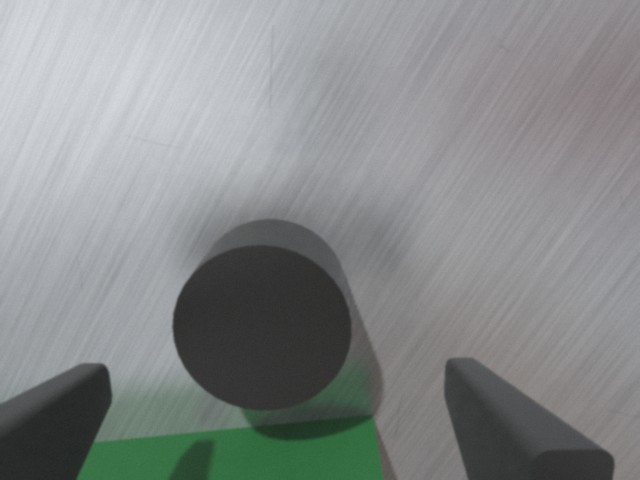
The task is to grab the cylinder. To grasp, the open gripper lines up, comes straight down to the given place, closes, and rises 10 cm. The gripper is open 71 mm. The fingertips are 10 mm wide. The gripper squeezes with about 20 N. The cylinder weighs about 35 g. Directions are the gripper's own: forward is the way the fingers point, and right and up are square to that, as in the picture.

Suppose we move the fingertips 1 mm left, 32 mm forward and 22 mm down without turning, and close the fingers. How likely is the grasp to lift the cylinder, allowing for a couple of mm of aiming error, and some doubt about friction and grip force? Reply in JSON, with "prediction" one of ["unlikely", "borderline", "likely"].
{"prediction": "unlikely"}

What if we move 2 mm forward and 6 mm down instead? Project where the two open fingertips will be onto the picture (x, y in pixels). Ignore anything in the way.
(116, 404) and (441, 400)

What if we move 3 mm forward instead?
(115, 377) and (441, 372)

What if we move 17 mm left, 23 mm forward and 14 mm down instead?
(86, 386) and (358, 382)

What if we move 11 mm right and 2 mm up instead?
(160, 374) and (495, 369)

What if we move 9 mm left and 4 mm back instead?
(58, 394) and (402, 389)

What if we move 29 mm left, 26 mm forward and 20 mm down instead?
(49, 403) and (313, 399)

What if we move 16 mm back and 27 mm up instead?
(58, 293) and (471, 286)
